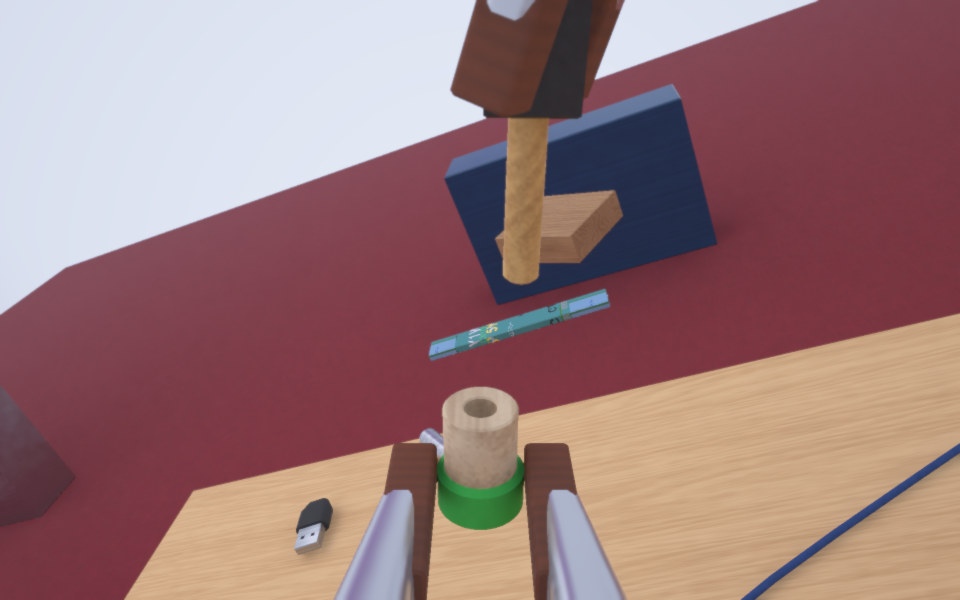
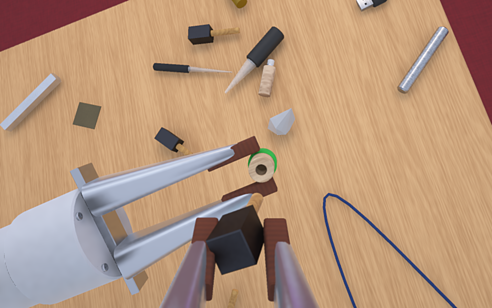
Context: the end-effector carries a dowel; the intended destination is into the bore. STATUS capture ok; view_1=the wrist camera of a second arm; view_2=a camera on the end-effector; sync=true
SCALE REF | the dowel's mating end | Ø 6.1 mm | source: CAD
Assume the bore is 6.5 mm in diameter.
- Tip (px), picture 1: (520, 276)
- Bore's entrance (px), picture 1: (480, 406)
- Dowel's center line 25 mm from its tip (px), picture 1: (527, 137)
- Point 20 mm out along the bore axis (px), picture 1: (480, 315)
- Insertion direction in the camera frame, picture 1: [0.00, 0.91, 0.43]
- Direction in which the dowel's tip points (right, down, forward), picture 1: [-0.01, 0.84, 0.54]
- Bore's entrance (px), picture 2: (261, 170)
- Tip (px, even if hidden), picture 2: (257, 198)
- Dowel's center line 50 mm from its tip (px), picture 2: (233, 247)
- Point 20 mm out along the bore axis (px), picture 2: (259, 178)
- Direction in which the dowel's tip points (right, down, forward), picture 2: [0.20, -0.21, 0.96]
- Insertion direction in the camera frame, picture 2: [0.09, -0.15, 0.98]
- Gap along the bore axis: 29.3 mm
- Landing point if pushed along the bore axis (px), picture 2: (260, 183)
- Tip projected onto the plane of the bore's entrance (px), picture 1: (516, 417)
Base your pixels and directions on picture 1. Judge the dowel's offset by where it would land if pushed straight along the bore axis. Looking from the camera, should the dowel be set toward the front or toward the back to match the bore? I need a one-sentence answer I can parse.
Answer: It should be set toward the back.
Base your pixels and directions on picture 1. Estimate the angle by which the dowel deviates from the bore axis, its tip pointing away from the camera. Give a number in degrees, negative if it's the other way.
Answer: 7
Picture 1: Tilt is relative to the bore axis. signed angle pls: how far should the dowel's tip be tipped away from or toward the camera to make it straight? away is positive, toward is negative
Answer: -7°
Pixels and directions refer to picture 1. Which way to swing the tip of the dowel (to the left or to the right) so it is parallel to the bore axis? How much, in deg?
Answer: Right, 1 deg
